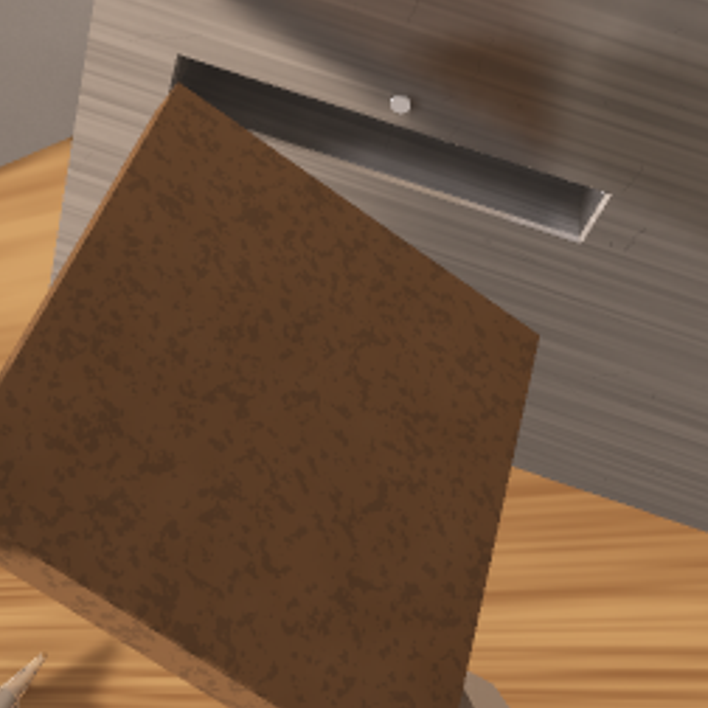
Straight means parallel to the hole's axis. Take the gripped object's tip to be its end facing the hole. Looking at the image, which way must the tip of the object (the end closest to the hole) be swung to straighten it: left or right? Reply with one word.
left
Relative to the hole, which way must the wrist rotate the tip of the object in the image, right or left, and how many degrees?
Left, 5 degrees
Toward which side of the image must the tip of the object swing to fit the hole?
Left
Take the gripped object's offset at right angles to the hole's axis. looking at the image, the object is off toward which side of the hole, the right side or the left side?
the left side
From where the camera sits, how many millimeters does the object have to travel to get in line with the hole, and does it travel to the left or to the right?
1 mm, to the right
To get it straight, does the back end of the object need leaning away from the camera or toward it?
Toward the camera
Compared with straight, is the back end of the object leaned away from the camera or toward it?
Away from the camera
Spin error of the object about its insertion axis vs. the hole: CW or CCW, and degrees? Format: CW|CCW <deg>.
CW 19
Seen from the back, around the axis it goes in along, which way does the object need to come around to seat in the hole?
Counterclockwise
